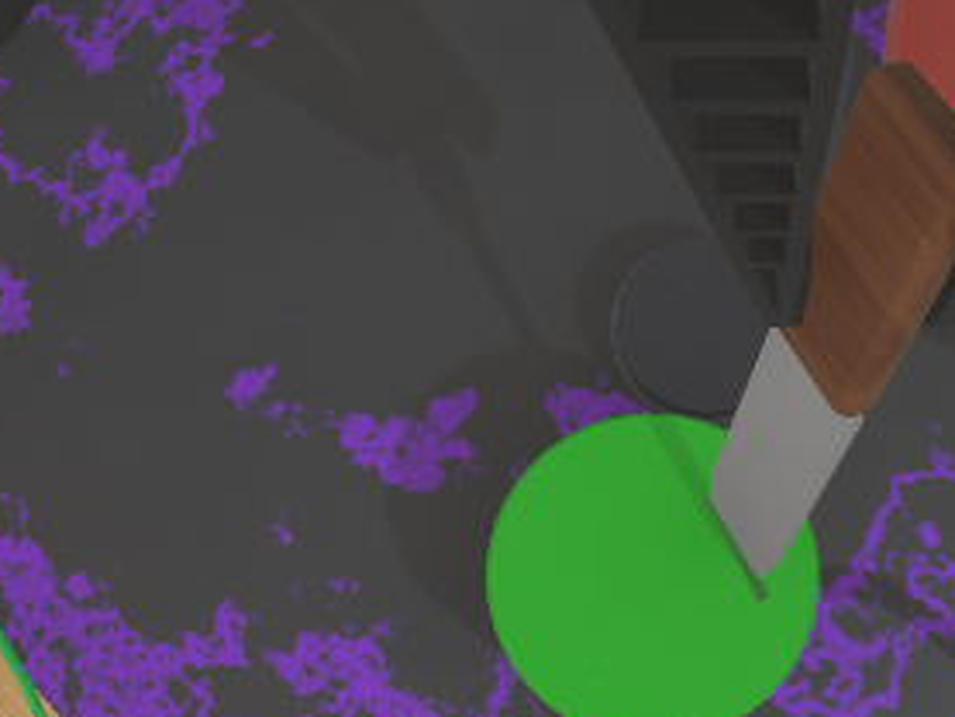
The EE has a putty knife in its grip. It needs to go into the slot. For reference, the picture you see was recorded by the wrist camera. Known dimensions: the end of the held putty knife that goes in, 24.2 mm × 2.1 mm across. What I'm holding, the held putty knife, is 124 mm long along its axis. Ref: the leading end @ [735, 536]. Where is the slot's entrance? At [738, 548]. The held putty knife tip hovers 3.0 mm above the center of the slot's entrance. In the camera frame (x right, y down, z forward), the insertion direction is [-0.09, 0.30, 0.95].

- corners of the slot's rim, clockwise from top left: [706, 499], [717, 493], [770, 596], [758, 602]
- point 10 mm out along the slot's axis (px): [743, 544]
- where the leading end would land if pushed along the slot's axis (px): [734, 538]
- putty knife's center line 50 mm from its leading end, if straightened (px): [765, 513]
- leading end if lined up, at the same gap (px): [739, 547]
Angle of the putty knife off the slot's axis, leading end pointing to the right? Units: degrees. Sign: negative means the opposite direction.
-7
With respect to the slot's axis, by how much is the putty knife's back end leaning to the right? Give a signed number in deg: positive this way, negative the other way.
+7
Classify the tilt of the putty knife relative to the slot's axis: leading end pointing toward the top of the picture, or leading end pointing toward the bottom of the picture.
down
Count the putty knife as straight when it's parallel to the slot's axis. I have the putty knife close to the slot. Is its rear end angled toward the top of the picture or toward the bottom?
Top
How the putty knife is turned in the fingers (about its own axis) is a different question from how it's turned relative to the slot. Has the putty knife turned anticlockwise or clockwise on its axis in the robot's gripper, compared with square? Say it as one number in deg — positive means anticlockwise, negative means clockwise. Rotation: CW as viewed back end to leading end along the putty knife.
+30
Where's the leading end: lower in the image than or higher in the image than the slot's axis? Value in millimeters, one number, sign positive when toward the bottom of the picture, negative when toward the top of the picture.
-2
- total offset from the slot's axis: 2 mm
